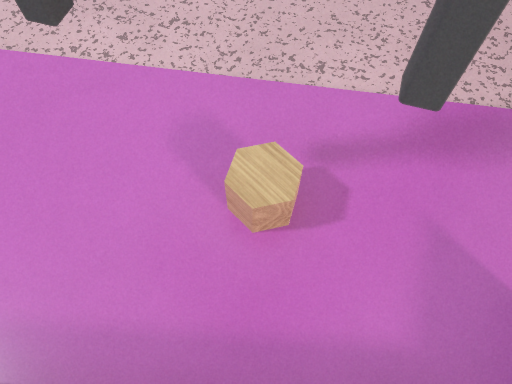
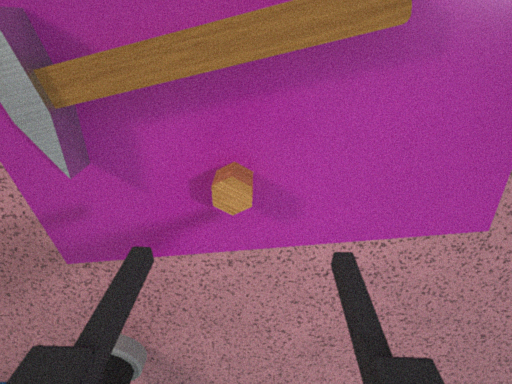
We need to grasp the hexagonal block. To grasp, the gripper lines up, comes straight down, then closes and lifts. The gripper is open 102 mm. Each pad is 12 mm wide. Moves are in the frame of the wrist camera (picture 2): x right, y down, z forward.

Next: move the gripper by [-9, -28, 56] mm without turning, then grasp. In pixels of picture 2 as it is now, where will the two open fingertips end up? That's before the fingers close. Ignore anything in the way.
[168, 201] and [300, 204]

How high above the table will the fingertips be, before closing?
35 mm

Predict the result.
The fingers miss it, and close on air.

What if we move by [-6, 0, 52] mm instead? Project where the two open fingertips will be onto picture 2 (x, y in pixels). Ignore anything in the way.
[170, 238] and [305, 242]

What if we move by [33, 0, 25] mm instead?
[217, 245] and [371, 249]

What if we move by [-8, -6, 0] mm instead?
[140, 242] and [318, 247]

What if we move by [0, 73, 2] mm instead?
[155, 377] and [330, 383]
